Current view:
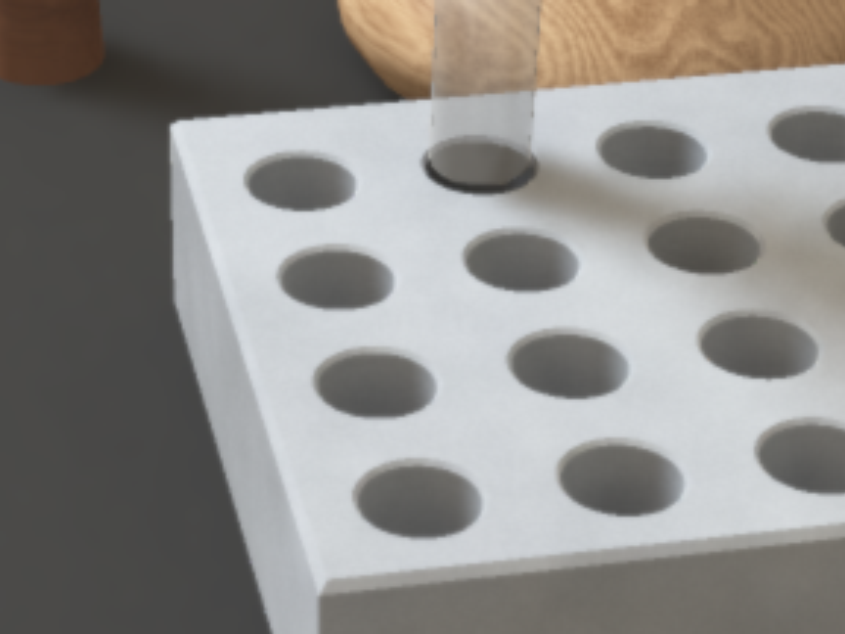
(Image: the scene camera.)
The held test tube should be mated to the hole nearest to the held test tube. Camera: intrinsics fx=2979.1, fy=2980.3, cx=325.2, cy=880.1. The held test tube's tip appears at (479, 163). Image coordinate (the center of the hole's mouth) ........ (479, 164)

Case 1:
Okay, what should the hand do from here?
It's lined up and straight, so push it straight in.

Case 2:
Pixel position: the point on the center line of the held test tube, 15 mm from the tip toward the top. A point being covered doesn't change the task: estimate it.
(483, 83)

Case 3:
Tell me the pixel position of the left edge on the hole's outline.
(425, 162)

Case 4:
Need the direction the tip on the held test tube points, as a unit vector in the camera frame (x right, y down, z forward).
[-0.01, 0.73, 0.68]

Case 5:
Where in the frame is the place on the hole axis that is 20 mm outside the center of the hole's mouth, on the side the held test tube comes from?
(485, 57)

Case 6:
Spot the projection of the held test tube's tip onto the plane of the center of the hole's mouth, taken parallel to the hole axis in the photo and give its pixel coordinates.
(479, 164)

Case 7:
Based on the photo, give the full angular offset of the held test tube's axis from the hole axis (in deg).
0
